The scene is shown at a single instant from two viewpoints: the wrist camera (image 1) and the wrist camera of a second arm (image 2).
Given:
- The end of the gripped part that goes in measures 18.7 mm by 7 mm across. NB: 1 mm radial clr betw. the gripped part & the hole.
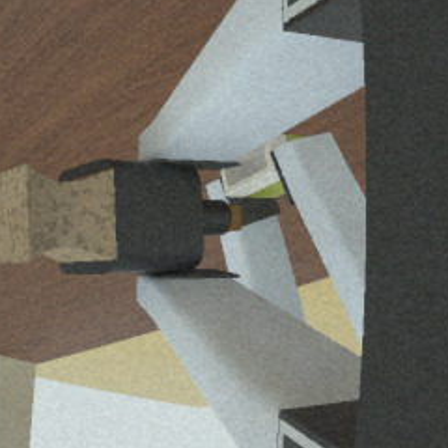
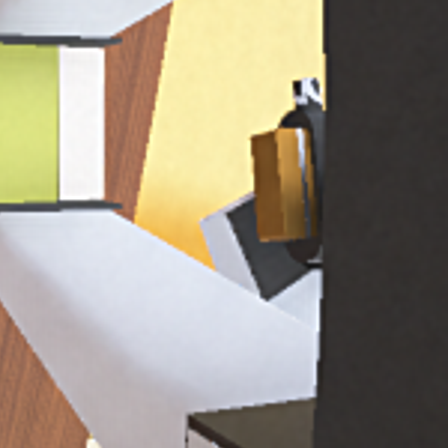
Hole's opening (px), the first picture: (244, 165)
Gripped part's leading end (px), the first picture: (219, 220)
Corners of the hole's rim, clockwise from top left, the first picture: (223, 162), (262, 140), (267, 167), (227, 187)
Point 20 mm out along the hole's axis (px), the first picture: (196, 161)
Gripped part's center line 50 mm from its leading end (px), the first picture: (63, 218)
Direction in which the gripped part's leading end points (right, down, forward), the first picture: [0.79, 0.00, 0.61]
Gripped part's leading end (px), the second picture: (267, 184)
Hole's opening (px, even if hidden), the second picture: (81, 123)
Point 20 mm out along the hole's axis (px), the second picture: (170, 123)
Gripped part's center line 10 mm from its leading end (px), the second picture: (307, 185)
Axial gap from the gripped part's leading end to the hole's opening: 23.6 mm
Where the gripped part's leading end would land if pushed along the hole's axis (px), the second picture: (160, 190)
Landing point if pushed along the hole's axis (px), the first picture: (278, 221)
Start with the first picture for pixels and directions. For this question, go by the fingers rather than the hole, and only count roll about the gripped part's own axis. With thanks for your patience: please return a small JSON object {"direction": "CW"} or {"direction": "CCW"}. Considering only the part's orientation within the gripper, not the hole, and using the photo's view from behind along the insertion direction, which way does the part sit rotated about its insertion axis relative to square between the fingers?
{"direction": "CCW"}
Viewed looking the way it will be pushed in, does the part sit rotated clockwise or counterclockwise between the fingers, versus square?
counterclockwise
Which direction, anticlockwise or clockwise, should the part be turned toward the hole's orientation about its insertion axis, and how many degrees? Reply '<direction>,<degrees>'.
anticlockwise,11
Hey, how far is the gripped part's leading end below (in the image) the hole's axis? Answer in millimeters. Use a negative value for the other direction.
17.5
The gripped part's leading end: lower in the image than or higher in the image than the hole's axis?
Lower
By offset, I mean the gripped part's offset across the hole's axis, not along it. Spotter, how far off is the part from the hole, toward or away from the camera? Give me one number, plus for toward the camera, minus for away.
+17.4 mm
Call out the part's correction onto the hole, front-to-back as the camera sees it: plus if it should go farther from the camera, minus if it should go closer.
+17.4 mm
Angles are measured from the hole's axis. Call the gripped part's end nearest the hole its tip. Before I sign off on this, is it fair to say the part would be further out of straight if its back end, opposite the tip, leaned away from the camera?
No
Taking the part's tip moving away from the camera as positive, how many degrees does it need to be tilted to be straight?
-3°
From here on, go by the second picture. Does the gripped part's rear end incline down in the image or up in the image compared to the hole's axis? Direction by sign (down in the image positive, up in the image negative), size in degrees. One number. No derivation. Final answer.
3
